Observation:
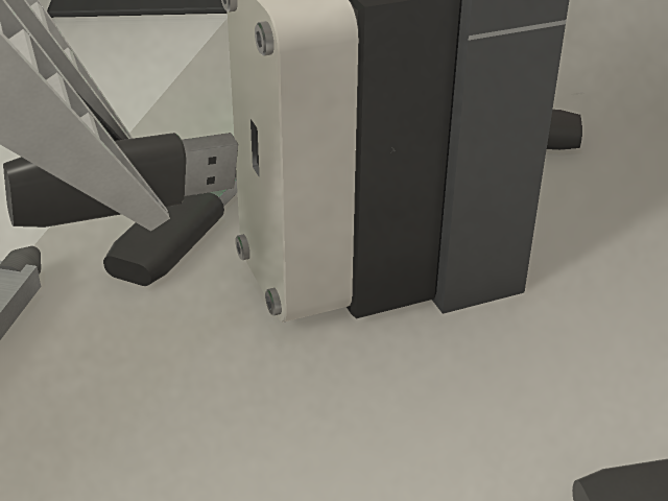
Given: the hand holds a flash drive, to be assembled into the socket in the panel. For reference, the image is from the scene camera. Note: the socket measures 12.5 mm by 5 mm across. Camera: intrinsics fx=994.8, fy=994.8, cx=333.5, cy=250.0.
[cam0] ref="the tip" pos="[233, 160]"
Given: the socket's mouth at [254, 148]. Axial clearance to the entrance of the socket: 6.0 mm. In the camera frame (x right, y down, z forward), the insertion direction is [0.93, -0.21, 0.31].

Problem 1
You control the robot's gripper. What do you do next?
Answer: Swing the flash drive's rear end 2.1° toward the bottom of the picture and 5.5° to the far side, pivoting on its tip. Turn it 7.5° counterclockwise, as seen from its rear end. Move the flash drive 1.8 mm toward the top of the picture and 2.7 mm to the far side. Then push it straight in.
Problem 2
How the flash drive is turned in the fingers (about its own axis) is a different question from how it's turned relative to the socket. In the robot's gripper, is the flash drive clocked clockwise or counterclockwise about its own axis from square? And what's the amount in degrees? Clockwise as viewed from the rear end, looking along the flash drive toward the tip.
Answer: Counterclockwise, 0.3°
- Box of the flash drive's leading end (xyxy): [227, 131, 238, 188]
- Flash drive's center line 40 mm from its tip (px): [44, 189]
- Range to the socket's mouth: 22.1 cm
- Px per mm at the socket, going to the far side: 1.2
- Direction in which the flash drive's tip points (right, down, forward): [0.90, -0.18, 0.40]
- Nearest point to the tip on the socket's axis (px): [228, 153]
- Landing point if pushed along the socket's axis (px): [259, 155]
